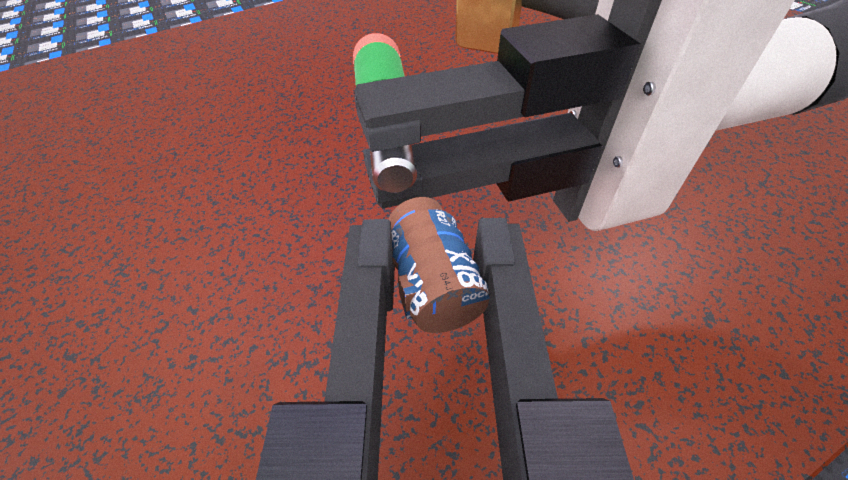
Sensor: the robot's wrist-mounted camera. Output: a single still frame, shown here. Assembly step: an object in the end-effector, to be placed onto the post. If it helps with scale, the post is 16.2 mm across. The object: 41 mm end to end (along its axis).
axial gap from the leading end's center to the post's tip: 12 mm
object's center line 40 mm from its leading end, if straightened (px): (432, 314)
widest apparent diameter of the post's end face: 36 px
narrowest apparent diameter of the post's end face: 27 px
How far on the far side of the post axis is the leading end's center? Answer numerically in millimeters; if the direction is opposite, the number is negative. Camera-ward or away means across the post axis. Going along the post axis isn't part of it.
+9
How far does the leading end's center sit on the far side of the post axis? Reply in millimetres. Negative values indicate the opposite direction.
+9
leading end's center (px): (415, 217)
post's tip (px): (395, 179)
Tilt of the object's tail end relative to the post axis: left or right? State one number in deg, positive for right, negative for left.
+9
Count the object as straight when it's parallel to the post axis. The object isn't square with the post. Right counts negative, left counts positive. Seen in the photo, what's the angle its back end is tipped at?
-9°
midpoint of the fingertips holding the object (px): (433, 244)
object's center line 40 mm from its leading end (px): (453, 310)
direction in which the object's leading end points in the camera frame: [-0.30, -0.73, 0.61]
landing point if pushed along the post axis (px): (411, 195)
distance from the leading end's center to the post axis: 10 mm
